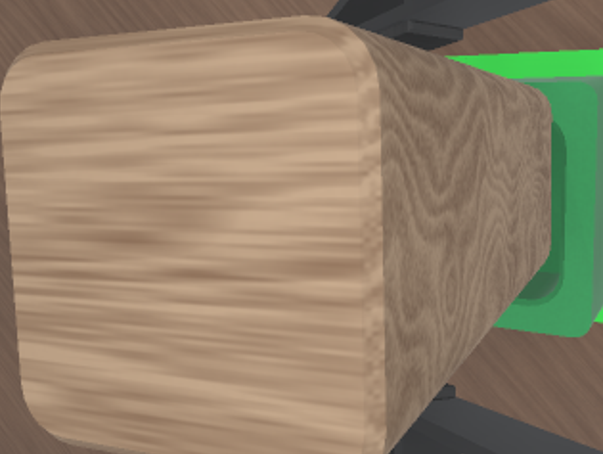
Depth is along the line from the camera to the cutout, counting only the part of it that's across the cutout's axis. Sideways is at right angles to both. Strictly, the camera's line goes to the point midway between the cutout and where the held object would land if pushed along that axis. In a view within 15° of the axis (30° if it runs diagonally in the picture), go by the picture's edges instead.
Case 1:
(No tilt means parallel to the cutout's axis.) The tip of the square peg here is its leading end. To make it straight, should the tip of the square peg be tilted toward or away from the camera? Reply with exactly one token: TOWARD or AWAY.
TOWARD

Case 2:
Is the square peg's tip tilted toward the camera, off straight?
No.

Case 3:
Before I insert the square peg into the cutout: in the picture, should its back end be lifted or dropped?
Dropped

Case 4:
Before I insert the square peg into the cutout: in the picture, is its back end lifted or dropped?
Lifted

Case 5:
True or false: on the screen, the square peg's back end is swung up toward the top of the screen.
True

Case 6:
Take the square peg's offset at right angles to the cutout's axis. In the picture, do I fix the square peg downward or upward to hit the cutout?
Fix it downward in the picture.
